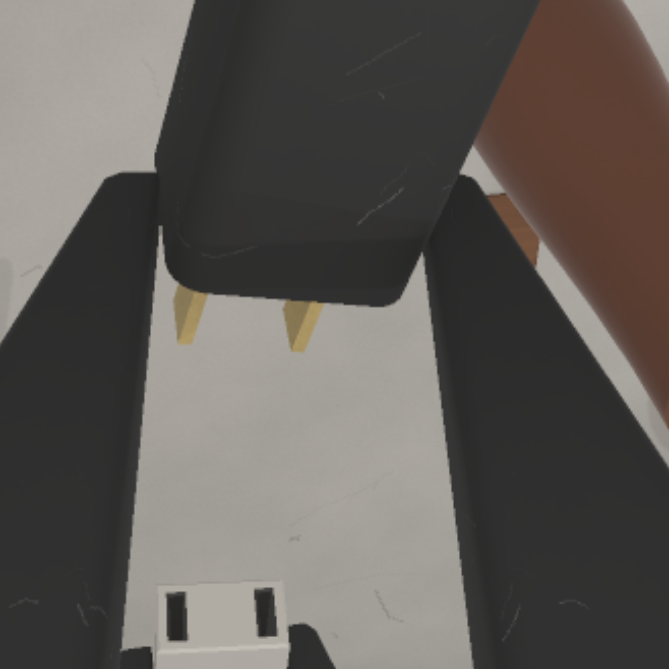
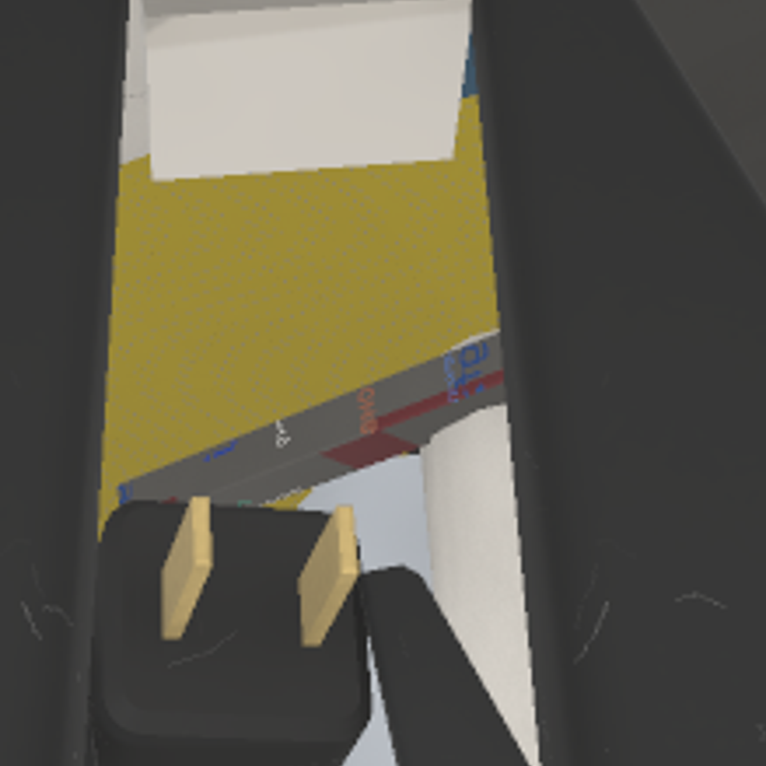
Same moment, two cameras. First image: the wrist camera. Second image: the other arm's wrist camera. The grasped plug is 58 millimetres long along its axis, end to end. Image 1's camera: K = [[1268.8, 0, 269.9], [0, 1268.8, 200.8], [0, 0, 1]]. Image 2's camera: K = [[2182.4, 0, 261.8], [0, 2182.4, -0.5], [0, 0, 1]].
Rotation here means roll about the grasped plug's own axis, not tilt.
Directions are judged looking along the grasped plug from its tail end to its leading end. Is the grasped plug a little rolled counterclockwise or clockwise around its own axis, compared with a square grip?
counterclockwise
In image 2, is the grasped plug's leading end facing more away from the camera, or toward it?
toward
